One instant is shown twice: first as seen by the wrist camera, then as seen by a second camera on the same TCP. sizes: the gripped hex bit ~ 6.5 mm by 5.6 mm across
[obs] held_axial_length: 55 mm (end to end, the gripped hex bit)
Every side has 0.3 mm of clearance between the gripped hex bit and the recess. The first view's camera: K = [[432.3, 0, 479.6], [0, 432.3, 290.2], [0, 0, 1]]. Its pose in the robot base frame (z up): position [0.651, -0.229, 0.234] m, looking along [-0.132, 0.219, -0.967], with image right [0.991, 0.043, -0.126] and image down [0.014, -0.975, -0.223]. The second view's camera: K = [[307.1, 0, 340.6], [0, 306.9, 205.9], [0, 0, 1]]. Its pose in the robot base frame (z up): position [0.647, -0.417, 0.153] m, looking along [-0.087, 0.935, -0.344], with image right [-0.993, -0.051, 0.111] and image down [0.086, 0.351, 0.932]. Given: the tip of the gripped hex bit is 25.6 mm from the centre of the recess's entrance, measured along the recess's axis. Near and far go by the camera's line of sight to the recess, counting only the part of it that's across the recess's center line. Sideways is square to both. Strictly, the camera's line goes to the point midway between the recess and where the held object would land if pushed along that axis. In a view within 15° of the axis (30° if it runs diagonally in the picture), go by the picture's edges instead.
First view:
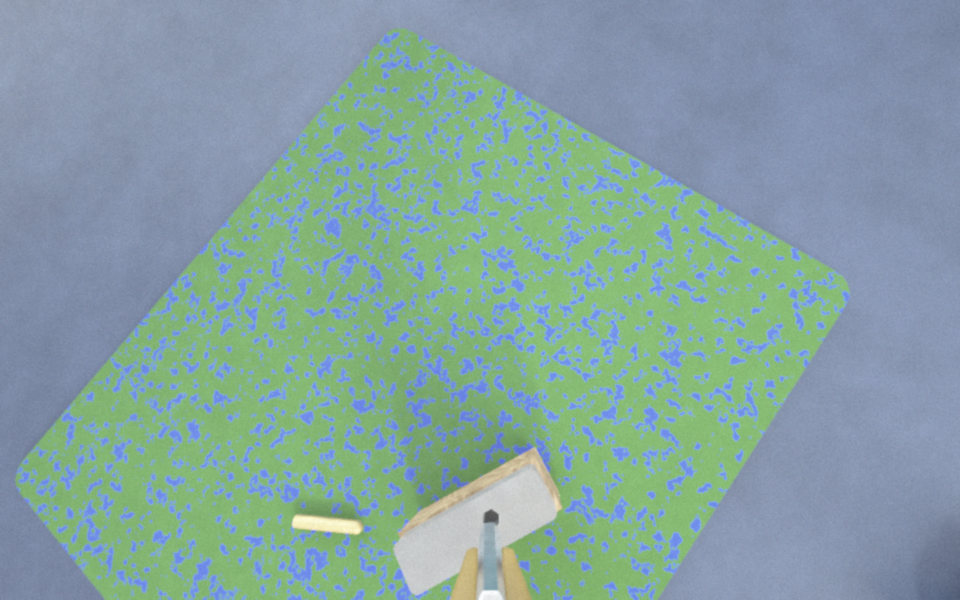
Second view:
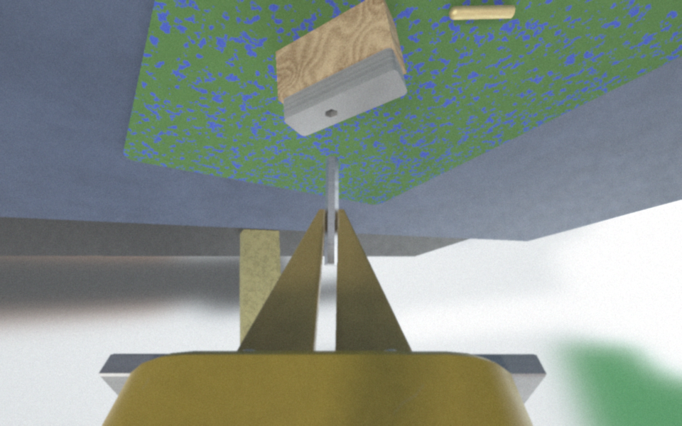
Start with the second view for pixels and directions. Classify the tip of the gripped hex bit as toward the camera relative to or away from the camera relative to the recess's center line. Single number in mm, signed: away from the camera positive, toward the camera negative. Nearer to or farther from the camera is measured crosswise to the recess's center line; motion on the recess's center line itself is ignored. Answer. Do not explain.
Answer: 2.8
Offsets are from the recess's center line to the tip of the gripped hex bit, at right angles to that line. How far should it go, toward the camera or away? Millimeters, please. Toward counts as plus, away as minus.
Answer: +2.8 mm
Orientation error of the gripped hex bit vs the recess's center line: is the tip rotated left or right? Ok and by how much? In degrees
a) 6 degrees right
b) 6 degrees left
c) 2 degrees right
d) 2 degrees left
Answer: a
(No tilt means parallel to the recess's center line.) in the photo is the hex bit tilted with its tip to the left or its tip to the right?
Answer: right
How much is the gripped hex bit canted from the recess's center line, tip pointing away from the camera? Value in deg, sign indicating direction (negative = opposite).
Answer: -1
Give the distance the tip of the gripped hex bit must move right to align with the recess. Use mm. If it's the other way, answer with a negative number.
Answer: 2.3
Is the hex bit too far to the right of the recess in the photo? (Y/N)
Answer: N
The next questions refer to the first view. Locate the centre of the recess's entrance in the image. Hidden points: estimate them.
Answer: [490, 518]
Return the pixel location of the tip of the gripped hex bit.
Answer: [489, 531]
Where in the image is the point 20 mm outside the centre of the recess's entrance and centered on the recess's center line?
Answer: [485, 535]
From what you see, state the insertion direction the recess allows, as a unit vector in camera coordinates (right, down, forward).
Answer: [0.13, 0.22, 0.97]
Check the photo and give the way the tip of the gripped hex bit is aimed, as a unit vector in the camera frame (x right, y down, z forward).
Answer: [0.02, 0.25, 0.97]
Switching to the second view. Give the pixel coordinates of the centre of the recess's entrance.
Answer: [331, 113]
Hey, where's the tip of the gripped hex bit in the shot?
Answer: [332, 158]
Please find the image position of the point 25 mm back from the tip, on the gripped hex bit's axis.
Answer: [331, 203]
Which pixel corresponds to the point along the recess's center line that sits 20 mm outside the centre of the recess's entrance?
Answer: [335, 145]
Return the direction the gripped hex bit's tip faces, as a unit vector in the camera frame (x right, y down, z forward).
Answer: [0.00, -0.95, 0.32]
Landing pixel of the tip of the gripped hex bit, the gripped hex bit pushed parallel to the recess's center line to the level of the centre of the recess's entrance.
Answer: [327, 117]
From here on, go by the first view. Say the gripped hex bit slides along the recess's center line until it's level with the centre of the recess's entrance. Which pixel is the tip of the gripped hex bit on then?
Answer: [496, 511]
